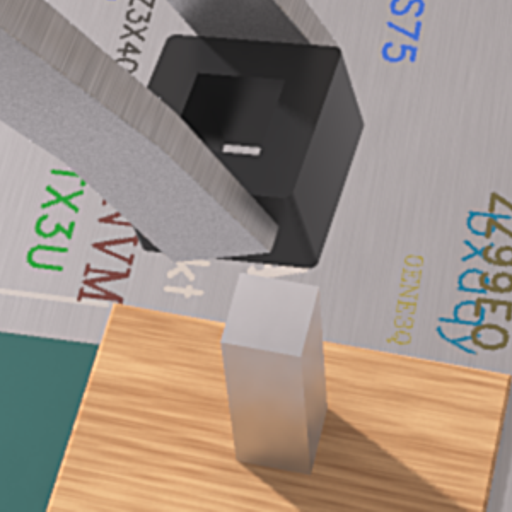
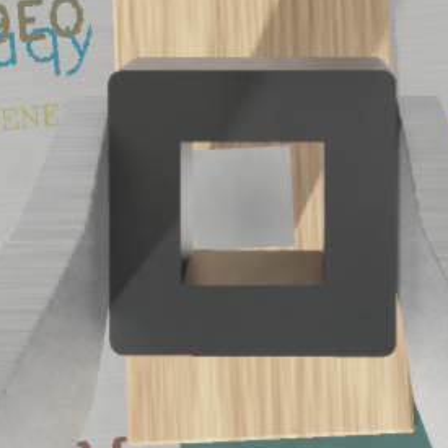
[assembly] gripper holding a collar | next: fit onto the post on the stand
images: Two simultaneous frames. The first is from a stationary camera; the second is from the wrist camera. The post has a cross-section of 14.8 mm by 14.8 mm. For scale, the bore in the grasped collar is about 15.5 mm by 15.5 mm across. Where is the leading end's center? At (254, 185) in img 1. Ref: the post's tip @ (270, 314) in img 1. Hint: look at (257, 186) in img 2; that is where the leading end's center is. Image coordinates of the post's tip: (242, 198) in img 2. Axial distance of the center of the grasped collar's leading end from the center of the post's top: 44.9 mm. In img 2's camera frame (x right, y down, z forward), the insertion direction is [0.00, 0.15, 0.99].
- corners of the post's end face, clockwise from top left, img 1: (240, 272), (319, 286), (300, 356), (220, 342)
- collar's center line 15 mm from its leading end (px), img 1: (233, 128)
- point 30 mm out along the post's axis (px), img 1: (261, 223)
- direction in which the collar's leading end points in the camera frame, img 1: [0.22, 0.70, 0.68]
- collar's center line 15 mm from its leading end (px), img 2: (253, 207)
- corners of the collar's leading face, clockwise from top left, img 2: (127, 56), (387, 56), (387, 315), (129, 313)
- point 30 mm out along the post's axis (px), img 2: (240, 192)
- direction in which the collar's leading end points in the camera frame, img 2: [0.03, -0.04, 1.00]
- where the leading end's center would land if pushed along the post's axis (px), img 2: (256, 196)
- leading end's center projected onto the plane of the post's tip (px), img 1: (268, 324)

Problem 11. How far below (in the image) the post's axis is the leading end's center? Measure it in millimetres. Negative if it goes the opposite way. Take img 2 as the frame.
-0.3

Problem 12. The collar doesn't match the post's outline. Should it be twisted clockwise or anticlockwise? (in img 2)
anticlockwise

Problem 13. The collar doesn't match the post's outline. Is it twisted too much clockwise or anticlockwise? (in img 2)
clockwise

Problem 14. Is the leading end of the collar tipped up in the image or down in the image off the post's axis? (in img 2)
up

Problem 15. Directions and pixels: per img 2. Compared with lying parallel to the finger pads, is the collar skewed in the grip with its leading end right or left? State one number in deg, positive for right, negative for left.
2

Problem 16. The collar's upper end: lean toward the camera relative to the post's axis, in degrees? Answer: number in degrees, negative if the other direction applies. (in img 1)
-6

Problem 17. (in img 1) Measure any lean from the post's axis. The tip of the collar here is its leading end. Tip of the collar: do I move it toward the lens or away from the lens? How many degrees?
Away from the lens, 6°
